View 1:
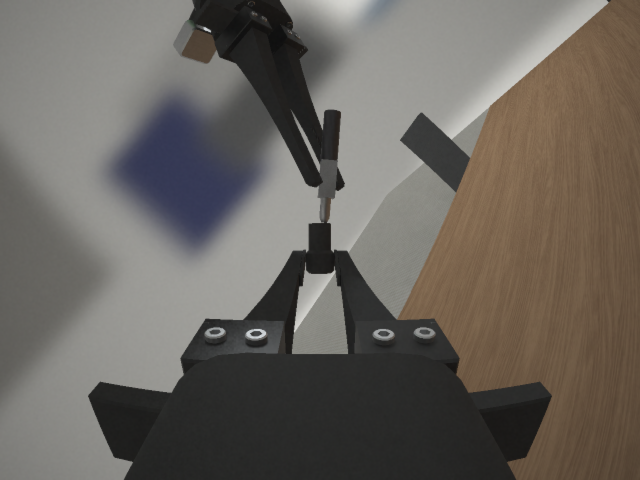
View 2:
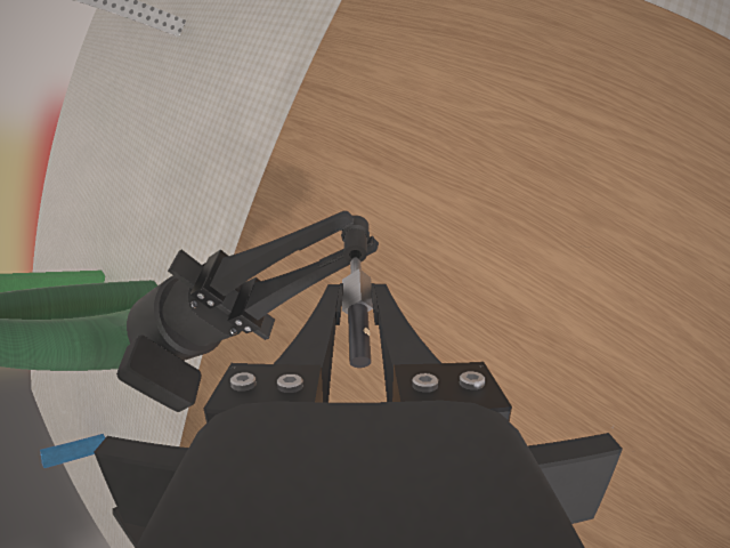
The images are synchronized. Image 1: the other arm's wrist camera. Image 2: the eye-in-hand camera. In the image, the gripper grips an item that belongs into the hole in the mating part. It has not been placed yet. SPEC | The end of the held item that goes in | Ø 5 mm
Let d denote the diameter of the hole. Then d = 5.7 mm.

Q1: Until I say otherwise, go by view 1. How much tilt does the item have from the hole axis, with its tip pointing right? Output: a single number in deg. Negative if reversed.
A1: -5.2
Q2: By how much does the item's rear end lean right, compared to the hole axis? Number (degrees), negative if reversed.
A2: 5.2
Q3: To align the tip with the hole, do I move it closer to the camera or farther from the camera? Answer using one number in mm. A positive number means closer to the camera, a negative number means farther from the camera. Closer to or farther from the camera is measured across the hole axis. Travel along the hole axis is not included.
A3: -1.6
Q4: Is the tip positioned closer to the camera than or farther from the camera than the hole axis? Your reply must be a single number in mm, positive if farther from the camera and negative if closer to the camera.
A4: -1.6
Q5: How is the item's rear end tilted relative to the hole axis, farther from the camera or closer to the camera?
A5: closer
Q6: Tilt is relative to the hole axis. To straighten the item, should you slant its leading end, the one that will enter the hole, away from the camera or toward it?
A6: toward
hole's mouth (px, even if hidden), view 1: (319, 223)
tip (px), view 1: (324, 222)
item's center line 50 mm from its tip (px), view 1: (331, 122)
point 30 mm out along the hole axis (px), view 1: (318, 162)
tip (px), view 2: (355, 259)
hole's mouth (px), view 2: (355, 254)
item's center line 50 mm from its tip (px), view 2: (359, 351)
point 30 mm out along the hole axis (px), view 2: (355, 301)
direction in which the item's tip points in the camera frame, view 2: [-0.05, -0.73, 0.68]
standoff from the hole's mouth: 0.3 mm
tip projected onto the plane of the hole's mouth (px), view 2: (355, 259)
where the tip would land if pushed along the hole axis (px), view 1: (324, 223)
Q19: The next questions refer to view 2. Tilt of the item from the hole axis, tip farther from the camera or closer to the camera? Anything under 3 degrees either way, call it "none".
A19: closer
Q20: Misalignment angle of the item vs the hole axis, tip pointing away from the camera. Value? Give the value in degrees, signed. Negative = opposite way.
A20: -5.1
